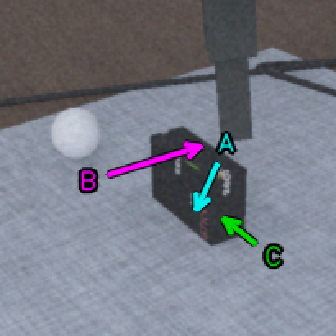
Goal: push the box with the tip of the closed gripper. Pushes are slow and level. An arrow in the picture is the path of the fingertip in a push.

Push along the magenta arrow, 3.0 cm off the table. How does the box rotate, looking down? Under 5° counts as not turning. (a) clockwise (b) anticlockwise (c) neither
a
